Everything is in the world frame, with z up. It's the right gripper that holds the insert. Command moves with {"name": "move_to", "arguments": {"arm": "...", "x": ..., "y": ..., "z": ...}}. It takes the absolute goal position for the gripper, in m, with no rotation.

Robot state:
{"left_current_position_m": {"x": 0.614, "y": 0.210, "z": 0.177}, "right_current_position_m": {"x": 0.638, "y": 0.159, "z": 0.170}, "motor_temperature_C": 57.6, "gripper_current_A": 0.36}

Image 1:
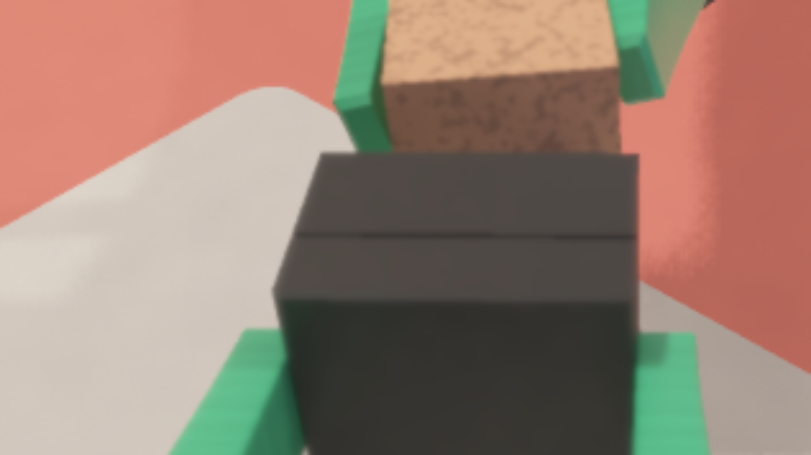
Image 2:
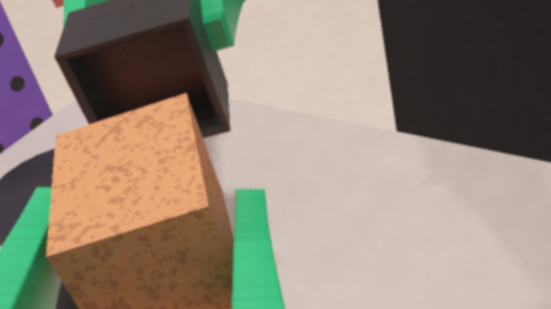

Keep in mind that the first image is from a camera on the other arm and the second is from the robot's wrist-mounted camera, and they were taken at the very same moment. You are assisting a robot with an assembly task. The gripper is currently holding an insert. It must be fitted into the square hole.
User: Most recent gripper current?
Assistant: 0.36 A
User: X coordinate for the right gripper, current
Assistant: 0.638 m
